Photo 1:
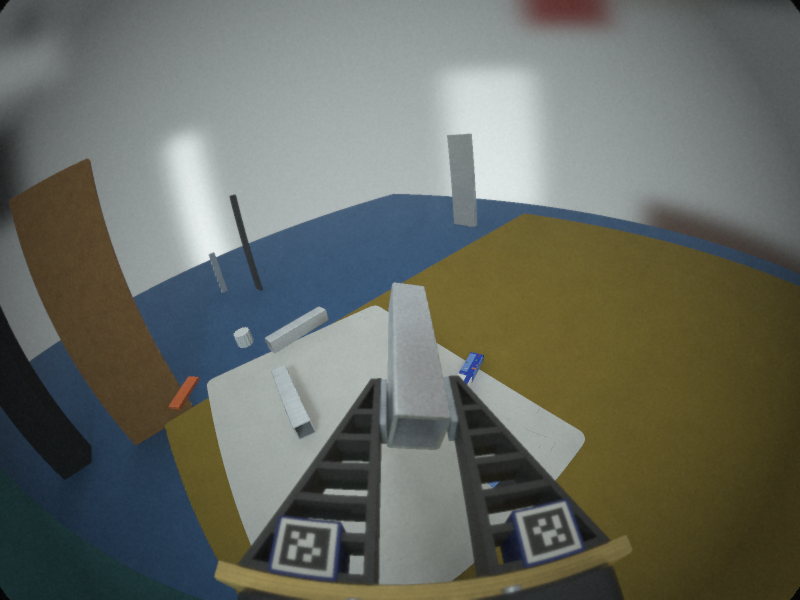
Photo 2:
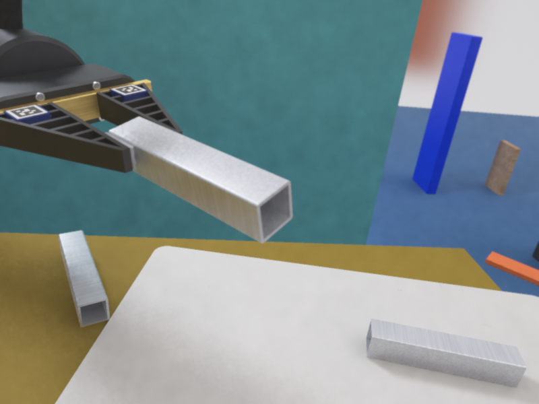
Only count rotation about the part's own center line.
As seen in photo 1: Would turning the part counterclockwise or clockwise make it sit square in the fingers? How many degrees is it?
10 deg counterclockwise

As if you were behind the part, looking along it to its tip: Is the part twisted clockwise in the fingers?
yes

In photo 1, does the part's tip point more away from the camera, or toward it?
away
